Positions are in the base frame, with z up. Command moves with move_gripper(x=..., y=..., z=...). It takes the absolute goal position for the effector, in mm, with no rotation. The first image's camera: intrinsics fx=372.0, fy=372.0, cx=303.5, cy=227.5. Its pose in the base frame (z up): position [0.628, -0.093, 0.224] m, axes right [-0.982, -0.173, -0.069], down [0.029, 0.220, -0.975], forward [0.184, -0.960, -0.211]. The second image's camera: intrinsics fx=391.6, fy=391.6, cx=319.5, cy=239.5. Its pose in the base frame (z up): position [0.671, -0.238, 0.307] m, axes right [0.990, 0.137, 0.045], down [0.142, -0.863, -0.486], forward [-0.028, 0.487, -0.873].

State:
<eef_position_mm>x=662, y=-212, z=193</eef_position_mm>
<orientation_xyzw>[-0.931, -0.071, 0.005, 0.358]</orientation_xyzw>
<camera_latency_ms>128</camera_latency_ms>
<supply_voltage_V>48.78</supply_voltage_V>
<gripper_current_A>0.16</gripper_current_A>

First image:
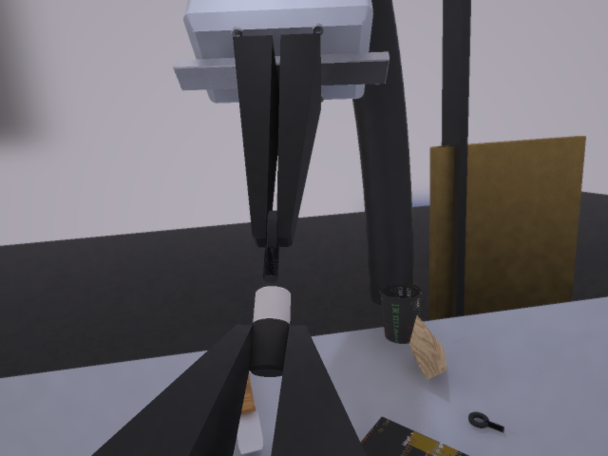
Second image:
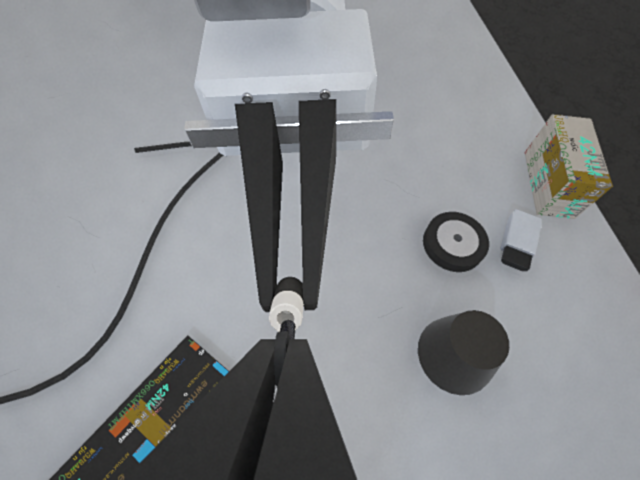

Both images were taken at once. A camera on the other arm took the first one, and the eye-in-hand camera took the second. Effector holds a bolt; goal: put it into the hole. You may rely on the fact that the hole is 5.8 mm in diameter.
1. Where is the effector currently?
x=662, y=-212, z=193

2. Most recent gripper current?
0.16 A
